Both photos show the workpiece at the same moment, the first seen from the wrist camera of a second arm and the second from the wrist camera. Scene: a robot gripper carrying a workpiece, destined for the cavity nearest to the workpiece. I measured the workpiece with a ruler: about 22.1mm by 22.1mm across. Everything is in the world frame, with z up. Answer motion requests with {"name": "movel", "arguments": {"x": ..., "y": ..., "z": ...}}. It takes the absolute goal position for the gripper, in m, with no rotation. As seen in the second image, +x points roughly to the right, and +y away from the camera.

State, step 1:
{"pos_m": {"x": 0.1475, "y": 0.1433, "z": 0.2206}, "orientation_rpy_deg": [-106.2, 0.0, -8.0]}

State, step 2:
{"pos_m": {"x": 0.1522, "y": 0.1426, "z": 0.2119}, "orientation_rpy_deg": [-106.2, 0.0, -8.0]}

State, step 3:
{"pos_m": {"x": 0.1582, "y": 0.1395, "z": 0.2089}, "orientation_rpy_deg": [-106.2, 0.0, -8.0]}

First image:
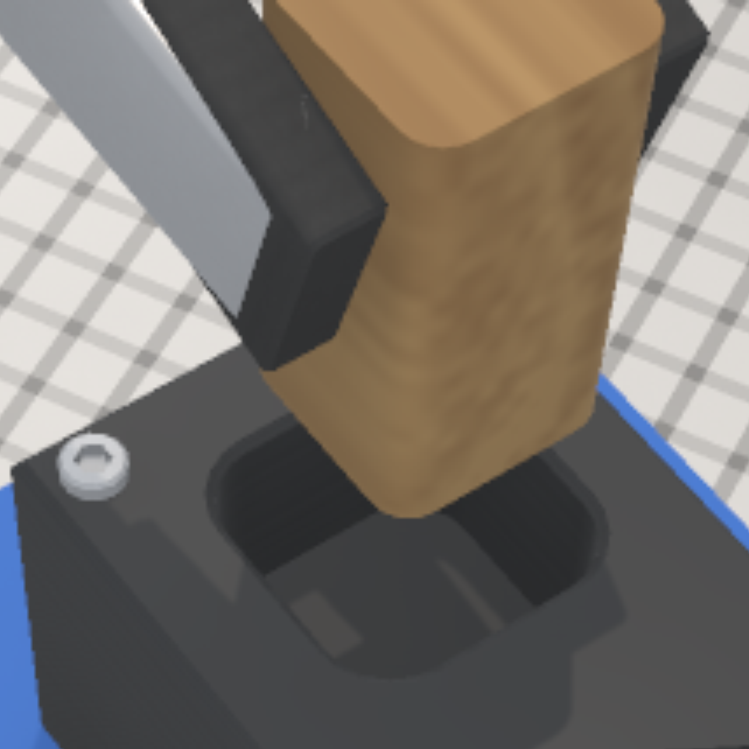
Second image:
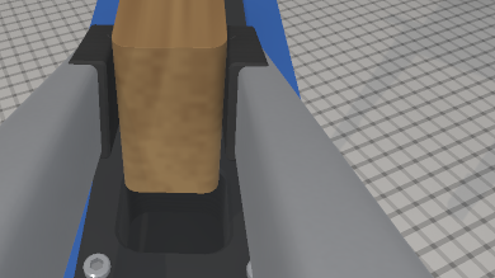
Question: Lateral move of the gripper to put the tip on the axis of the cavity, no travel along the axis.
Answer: {"name": "movel", "arguments": {"x": 0.1587, "y": 0.1392, "z": 0.2089}}
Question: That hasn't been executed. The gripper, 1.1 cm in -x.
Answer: {"name": "movel", "arguments": {"x": 0.1472, "y": 0.1395, "z": 0.2089}}
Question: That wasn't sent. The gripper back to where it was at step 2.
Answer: {"name": "movel", "arguments": {"x": 0.1522, "y": 0.1426, "z": 0.2119}}
